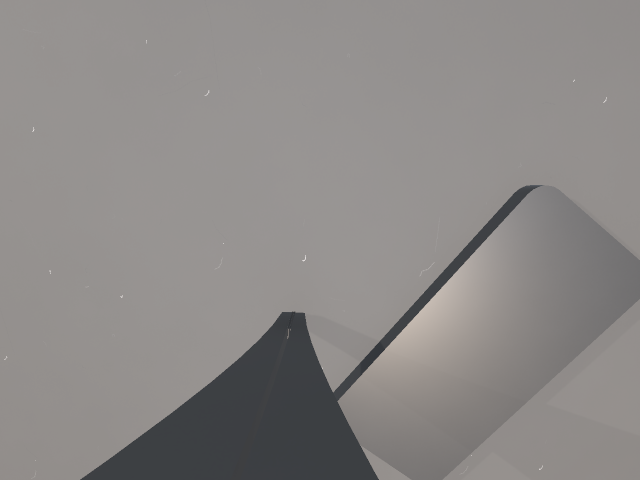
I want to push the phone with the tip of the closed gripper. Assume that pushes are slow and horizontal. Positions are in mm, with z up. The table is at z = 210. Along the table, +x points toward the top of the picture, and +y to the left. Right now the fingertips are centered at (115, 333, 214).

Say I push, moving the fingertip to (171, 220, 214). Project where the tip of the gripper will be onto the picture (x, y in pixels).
(535, 206)

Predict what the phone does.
It slides, and turns clockwise by about 10° (seen from above).
